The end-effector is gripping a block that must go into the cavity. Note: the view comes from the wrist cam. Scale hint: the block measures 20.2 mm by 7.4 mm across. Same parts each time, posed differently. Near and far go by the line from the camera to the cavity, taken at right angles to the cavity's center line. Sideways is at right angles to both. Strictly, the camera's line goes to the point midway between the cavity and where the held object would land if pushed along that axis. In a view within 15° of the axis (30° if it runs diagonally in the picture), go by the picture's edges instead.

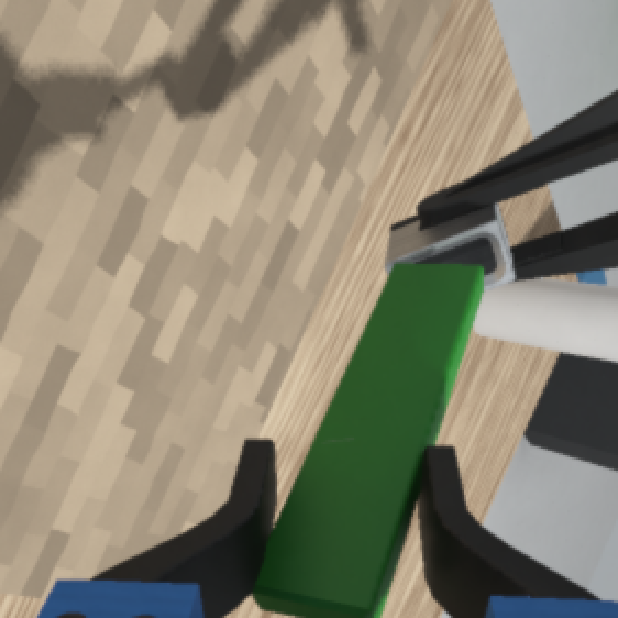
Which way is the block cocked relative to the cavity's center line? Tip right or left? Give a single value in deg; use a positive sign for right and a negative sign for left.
13

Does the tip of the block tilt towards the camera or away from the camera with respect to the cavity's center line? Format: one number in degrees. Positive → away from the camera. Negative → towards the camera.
-11

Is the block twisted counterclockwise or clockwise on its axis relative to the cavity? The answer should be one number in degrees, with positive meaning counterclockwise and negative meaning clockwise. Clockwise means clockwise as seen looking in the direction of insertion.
-16

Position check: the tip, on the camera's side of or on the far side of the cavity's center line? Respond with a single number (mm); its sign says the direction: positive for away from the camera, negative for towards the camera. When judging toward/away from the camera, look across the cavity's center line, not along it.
-5

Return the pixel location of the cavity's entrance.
(449, 272)

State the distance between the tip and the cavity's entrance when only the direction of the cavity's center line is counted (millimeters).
13 mm

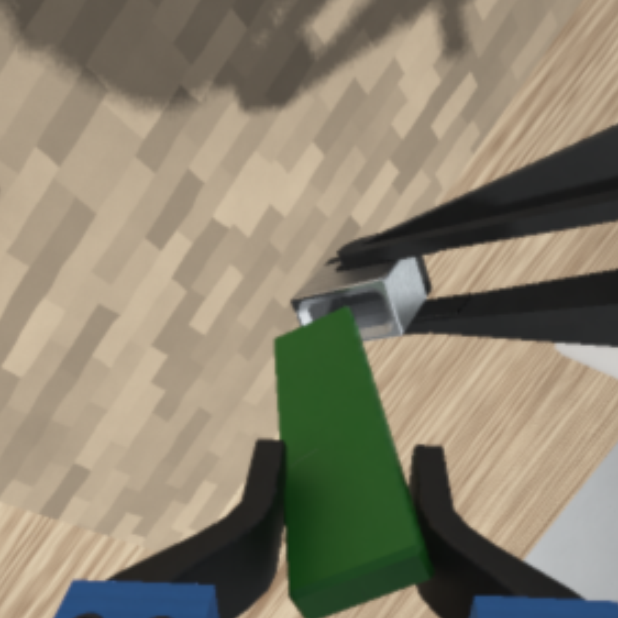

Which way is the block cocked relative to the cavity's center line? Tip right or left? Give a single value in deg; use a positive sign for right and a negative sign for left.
-19

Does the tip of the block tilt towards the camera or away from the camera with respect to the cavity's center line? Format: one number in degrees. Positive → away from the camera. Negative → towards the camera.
23

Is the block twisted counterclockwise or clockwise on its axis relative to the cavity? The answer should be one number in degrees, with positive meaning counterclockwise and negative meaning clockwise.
1

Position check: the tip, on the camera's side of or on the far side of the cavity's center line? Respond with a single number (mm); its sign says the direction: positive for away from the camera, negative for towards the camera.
-1

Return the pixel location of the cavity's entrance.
(344, 317)

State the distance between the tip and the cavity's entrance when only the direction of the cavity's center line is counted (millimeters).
13 mm

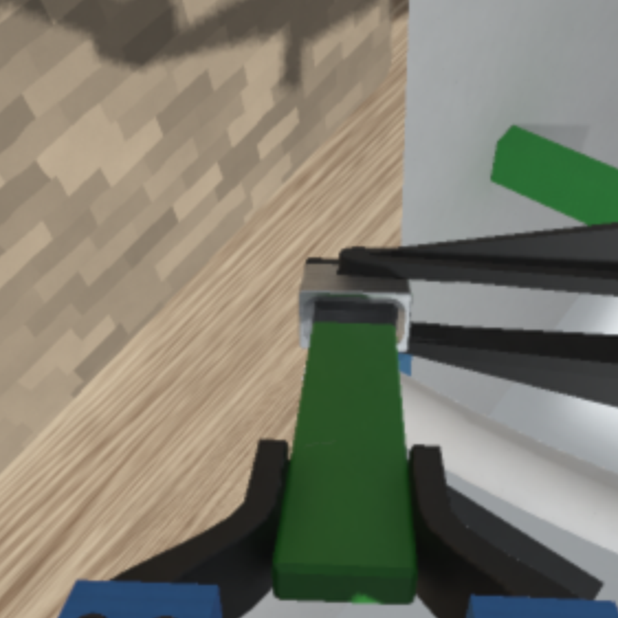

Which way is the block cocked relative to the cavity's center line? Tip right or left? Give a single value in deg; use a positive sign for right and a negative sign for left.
0

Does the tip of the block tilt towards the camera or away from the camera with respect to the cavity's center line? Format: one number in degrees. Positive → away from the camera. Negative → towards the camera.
0

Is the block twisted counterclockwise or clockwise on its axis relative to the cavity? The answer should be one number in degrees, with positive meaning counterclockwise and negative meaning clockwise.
0

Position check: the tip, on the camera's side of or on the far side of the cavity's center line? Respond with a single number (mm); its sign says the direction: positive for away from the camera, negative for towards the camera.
0

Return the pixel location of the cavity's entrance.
(354, 322)

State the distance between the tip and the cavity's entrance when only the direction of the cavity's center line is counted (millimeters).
8 mm

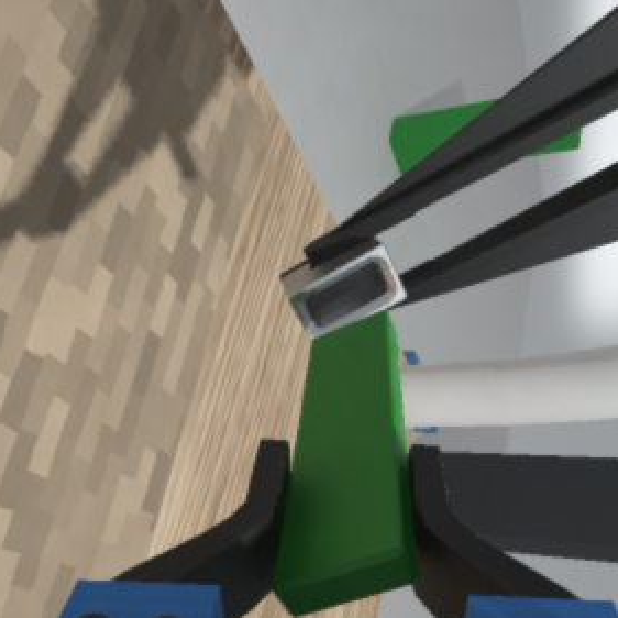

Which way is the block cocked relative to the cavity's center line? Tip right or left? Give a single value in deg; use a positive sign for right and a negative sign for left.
11

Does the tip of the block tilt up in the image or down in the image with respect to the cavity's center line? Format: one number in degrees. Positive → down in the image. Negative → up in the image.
-6

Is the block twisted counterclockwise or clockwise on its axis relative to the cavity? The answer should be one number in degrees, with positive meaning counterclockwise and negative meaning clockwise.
-2

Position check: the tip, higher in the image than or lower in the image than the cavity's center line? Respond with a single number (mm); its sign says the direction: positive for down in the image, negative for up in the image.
5

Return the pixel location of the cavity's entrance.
(348, 297)

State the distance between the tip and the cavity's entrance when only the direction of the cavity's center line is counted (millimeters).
16 mm

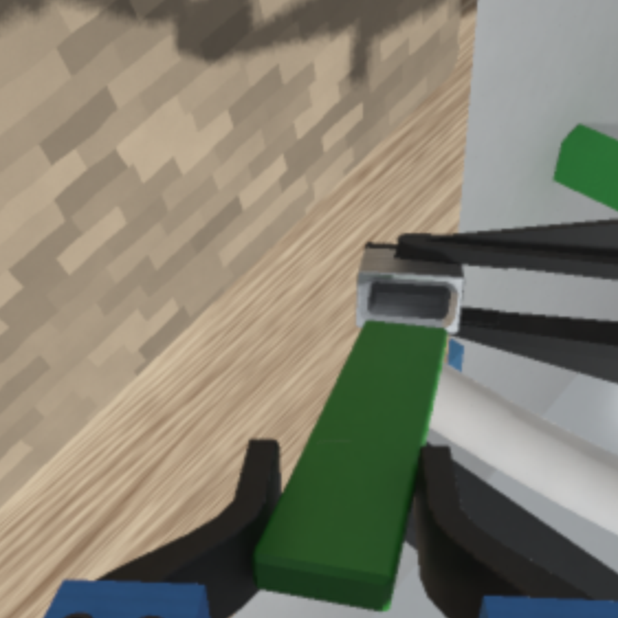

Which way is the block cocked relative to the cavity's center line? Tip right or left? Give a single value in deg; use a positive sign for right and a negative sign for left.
6

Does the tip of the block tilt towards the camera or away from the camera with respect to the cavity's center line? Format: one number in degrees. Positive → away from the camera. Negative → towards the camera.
0

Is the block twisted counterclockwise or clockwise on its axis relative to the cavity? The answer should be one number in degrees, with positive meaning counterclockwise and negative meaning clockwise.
0

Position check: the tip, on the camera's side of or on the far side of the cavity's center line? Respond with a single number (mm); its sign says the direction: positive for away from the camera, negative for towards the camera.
0

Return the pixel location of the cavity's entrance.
(408, 303)

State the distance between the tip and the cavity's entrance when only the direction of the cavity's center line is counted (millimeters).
22 mm

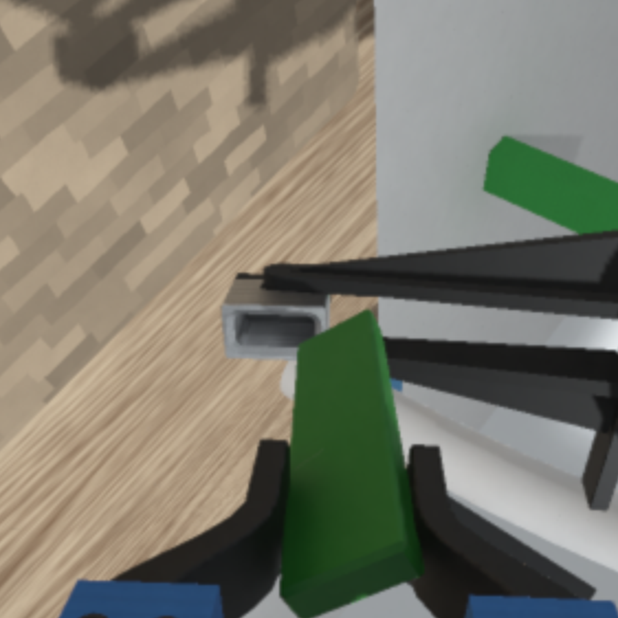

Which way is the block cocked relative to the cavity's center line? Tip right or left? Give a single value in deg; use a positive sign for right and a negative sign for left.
-3

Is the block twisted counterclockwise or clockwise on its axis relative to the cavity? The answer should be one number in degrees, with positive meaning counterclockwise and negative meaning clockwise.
30

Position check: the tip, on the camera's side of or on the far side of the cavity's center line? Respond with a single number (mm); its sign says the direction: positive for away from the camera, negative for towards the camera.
-10

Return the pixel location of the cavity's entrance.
(274, 333)

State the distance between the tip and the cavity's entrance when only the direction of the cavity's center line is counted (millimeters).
17 mm

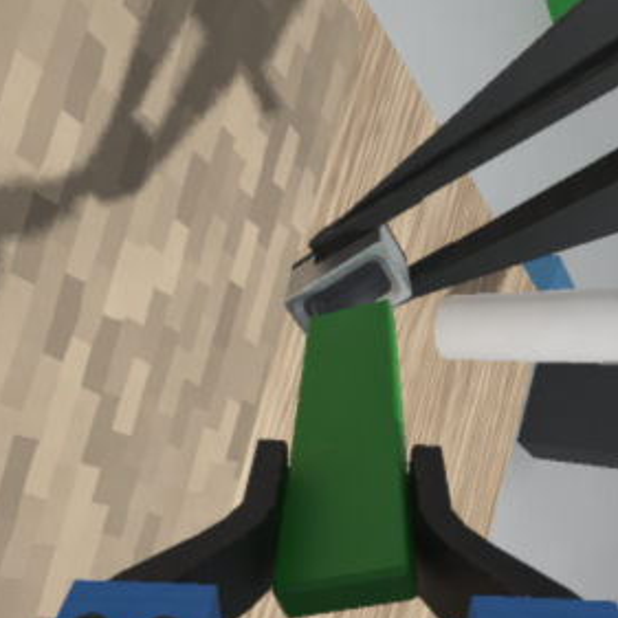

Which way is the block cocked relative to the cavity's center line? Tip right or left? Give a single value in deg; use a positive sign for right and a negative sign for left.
0

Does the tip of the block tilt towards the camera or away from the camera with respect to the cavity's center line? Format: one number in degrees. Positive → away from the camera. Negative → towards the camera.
-2

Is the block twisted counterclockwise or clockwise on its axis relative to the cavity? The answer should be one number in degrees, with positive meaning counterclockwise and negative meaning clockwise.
-17

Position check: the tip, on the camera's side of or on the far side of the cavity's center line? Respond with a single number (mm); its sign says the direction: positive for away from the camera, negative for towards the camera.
3

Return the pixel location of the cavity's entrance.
(346, 299)

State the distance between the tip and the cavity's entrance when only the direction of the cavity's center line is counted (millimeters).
6 mm

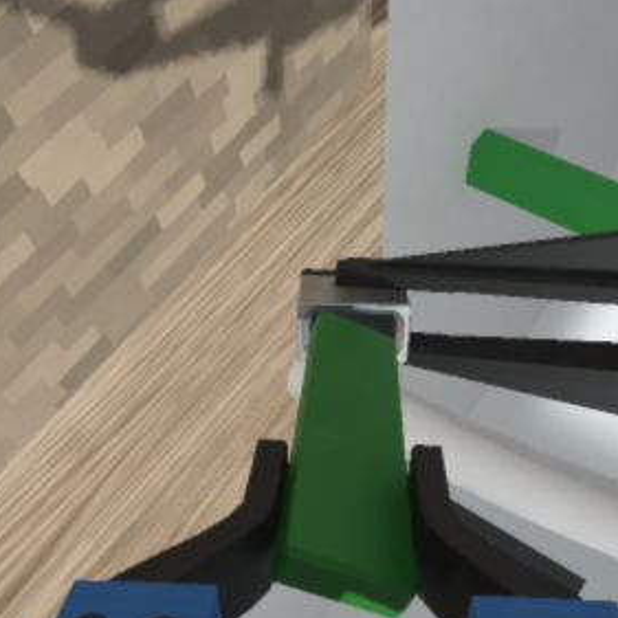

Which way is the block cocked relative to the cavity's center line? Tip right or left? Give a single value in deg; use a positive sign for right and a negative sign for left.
2

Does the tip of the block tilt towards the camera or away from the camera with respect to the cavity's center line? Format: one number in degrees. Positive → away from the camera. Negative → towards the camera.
0

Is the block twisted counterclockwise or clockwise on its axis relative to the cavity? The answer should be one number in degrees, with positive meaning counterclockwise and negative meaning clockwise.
-21

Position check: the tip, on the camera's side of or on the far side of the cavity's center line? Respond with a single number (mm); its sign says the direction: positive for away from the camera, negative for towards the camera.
-2

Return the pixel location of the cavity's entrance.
(353, 334)

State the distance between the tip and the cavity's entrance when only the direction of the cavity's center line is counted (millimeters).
5 mm
